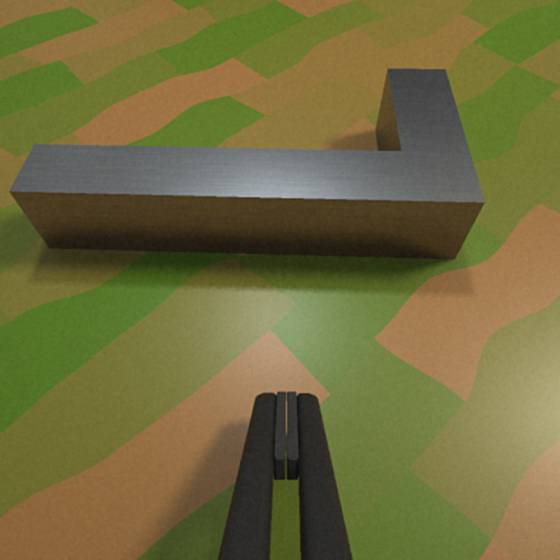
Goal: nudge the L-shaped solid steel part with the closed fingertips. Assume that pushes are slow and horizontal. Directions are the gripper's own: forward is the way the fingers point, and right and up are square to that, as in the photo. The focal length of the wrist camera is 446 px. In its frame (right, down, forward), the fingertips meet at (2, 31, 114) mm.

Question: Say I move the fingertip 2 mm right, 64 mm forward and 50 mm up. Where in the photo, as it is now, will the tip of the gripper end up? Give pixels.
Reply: (293, 179)

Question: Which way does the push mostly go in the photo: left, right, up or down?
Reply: up

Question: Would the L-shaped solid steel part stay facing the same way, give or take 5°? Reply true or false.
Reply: true
